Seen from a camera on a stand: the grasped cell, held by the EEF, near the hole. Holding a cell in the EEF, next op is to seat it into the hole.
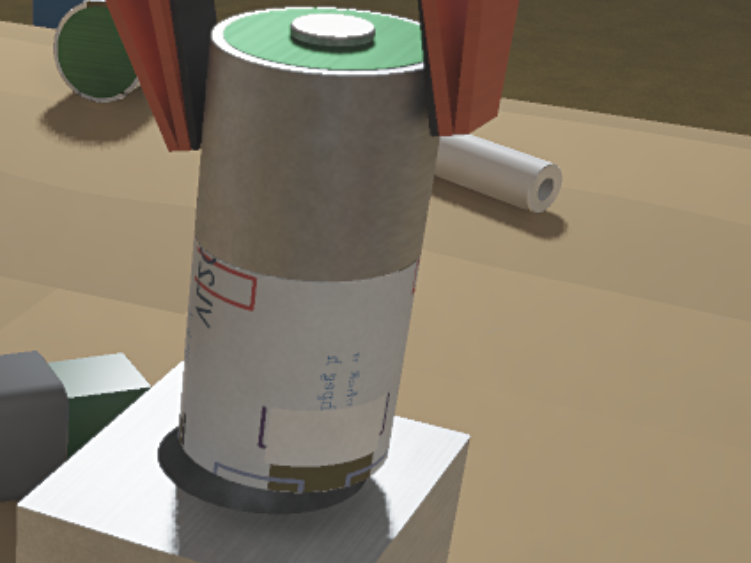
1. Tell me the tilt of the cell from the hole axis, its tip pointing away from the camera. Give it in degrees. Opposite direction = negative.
0

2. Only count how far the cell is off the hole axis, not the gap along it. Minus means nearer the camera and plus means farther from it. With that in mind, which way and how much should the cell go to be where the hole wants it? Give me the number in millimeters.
+1.4 mm

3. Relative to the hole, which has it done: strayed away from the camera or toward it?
toward
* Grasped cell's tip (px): (282, 441)
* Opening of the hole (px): (261, 459)
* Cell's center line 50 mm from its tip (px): (331, 37)
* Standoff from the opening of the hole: 3.7 mm
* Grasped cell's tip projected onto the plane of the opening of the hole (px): (279, 467)
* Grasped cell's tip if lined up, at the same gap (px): (264, 433)
